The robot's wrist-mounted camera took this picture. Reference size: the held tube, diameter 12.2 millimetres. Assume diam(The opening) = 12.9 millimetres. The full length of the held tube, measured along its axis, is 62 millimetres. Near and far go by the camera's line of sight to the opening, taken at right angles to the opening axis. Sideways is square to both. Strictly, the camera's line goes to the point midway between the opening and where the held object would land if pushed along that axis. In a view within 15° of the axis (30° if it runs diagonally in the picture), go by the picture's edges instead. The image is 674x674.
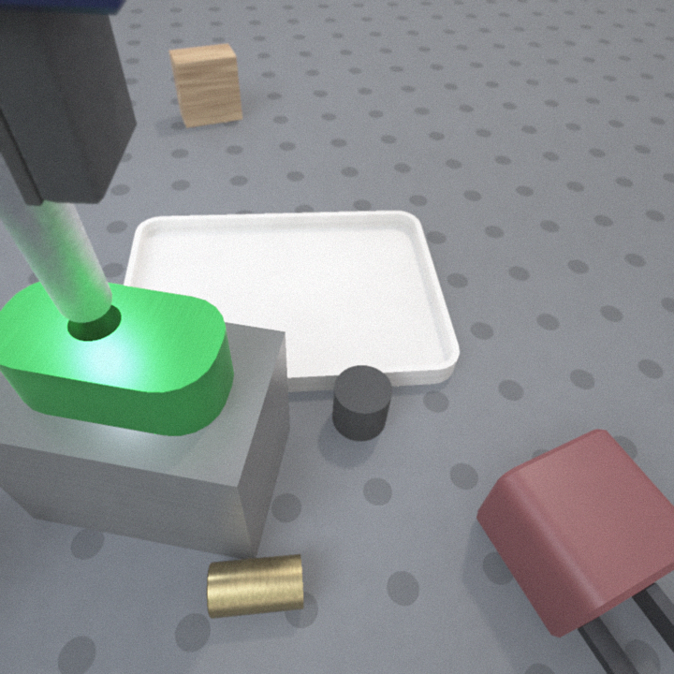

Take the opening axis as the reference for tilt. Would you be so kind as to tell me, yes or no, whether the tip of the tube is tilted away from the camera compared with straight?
Yes
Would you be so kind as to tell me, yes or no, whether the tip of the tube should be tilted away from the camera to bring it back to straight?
No
